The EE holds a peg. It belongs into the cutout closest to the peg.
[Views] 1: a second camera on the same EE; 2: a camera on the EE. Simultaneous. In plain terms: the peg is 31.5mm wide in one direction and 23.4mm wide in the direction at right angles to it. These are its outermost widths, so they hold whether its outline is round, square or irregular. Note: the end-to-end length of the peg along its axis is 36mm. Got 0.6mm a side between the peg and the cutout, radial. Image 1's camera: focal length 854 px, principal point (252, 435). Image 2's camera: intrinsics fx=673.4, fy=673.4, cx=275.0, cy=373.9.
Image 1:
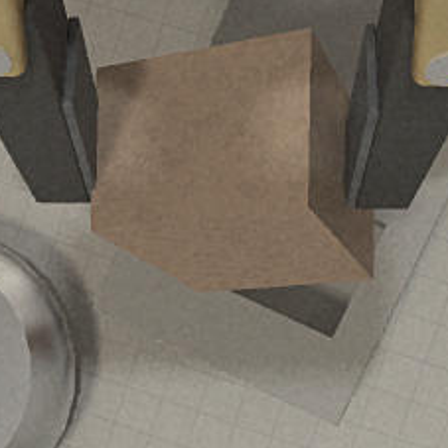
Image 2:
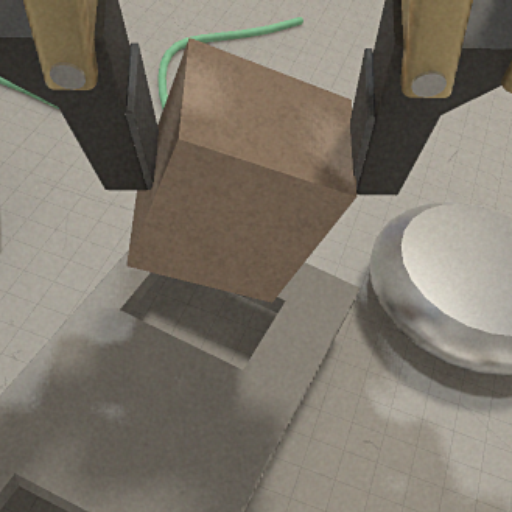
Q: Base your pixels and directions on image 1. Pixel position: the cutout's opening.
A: (285, 248)
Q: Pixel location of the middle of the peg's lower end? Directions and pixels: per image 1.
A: (284, 219)
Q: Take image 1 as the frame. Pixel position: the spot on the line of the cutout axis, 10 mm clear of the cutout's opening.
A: (280, 239)
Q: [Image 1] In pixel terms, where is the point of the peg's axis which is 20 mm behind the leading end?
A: (241, 177)
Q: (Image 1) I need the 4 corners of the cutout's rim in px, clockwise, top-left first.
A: (238, 158), (387, 224), (332, 338), (186, 270)
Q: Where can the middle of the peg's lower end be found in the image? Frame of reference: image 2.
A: (205, 239)
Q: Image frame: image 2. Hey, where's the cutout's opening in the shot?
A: (205, 305)
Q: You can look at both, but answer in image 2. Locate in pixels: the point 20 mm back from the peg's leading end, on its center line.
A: (239, 179)
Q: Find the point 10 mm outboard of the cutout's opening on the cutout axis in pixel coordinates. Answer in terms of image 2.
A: (209, 277)
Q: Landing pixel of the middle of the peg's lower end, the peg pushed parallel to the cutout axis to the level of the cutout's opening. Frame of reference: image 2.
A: (196, 307)
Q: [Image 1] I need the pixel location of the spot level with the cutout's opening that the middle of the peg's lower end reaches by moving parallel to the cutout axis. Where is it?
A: (295, 242)
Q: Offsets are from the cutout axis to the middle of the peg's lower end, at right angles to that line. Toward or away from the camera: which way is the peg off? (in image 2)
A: Toward the camera
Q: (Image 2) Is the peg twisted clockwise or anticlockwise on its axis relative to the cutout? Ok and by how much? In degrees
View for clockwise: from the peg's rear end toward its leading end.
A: 26° anticlockwise
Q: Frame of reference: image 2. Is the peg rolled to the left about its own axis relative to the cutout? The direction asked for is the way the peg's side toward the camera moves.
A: No
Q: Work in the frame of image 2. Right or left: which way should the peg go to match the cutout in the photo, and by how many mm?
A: Right, 2.0 mm
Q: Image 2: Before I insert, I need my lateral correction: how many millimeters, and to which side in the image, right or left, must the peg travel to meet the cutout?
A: 2.0 mm, right
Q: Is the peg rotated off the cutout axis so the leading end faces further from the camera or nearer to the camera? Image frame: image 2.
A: Further
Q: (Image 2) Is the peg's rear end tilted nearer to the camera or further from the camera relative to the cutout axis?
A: Nearer
